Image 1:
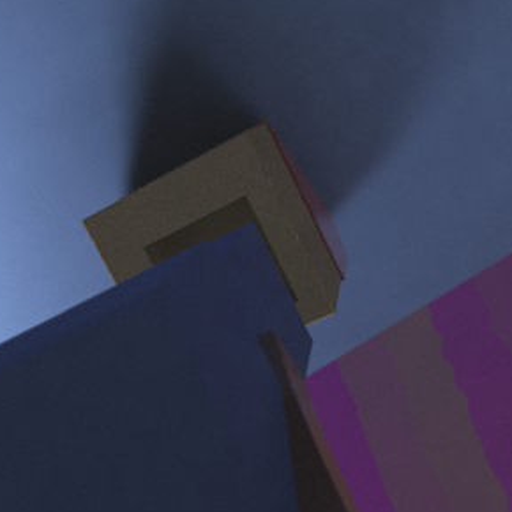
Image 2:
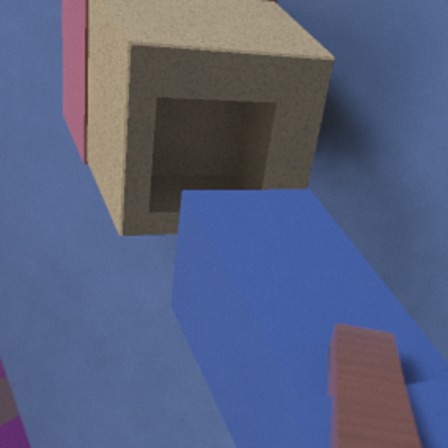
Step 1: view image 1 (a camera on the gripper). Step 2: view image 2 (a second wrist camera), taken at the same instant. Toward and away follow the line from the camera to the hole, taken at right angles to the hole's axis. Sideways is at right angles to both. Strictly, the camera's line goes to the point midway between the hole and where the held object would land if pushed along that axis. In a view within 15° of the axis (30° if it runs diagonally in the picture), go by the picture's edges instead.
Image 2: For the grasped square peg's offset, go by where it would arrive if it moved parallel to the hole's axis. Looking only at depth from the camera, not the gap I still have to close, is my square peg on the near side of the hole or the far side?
It's on the far side.
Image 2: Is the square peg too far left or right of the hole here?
left
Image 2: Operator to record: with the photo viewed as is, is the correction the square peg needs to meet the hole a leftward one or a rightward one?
Rightward
